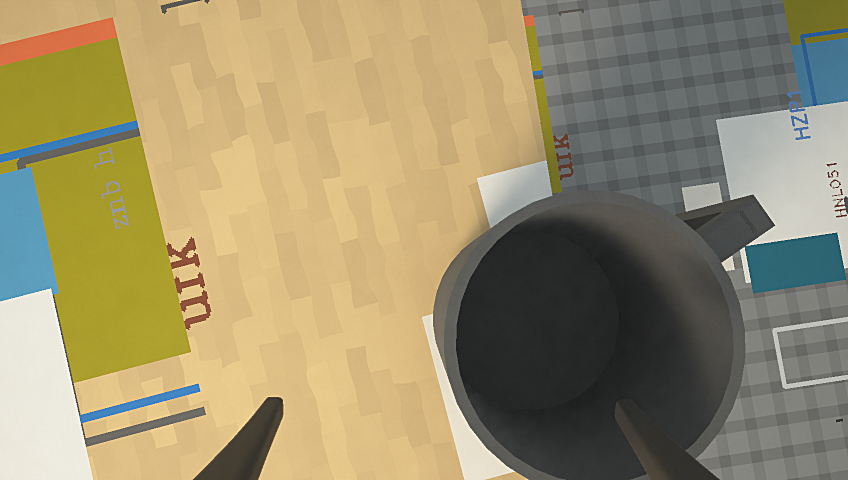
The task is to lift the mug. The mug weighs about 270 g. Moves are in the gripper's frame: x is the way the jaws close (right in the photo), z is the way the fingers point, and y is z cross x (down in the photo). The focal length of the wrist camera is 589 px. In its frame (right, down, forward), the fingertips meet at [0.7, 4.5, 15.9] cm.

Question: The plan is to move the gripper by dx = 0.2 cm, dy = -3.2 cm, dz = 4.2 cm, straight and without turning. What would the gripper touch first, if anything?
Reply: Nothing

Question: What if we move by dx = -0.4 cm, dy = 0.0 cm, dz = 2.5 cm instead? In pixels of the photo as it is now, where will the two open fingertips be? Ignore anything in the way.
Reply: [288, 361] and [578, 363]

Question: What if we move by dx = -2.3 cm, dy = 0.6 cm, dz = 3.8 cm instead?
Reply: [240, 358] and [509, 361]

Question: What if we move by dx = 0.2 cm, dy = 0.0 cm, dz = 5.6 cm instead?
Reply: [322, 322] and [571, 324]

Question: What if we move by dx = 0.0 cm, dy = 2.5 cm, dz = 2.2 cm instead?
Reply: [302, 439] and [585, 441]

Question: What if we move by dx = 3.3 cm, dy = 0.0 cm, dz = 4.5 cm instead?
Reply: [406, 336] and [667, 338]

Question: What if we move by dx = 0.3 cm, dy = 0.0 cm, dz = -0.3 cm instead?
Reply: [290, 412] and [628, 415]

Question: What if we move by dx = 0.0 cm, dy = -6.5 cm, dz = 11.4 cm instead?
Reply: [334, 124] and [544, 127]

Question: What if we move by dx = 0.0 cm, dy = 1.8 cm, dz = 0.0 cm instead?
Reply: [286, 464] and [608, 466]
